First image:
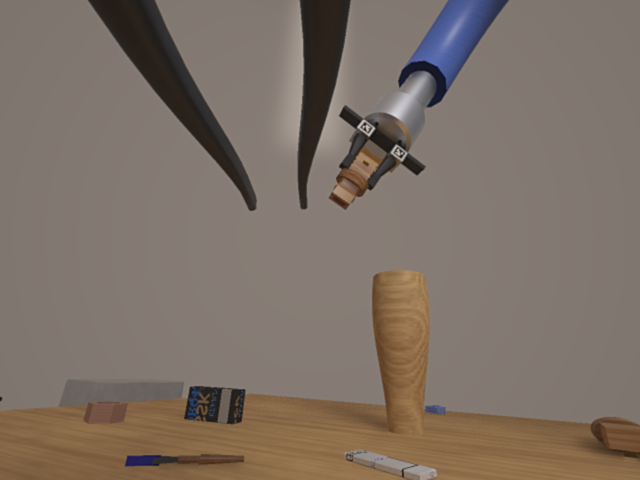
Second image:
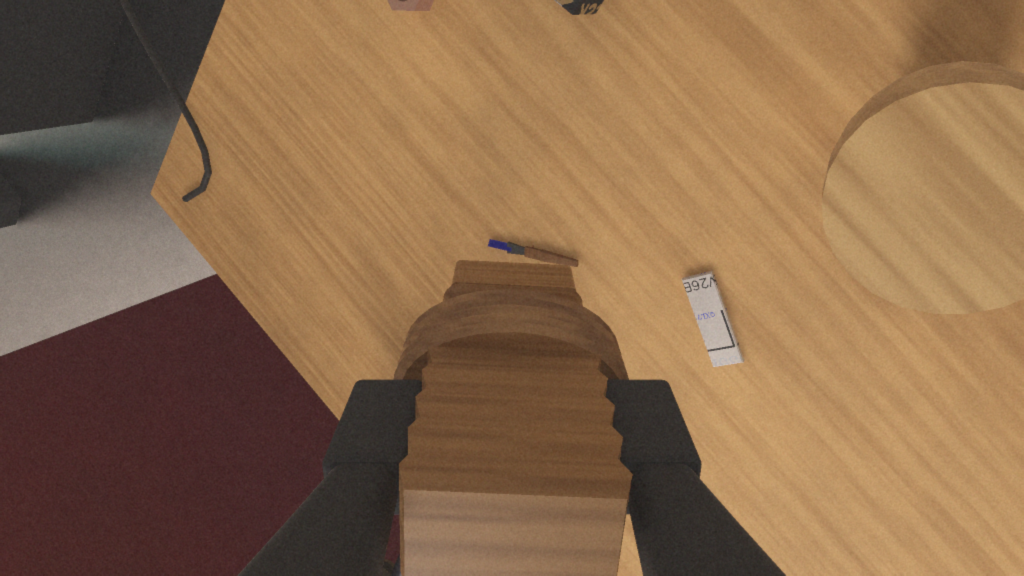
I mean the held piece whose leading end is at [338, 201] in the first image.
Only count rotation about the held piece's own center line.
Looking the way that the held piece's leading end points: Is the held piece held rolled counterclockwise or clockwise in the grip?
Clockwise
